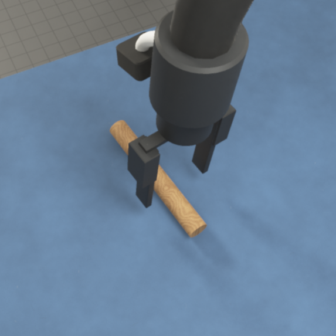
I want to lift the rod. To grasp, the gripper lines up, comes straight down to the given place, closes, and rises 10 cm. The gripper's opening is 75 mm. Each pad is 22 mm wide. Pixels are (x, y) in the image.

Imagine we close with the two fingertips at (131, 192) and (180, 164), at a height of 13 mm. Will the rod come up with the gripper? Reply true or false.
true
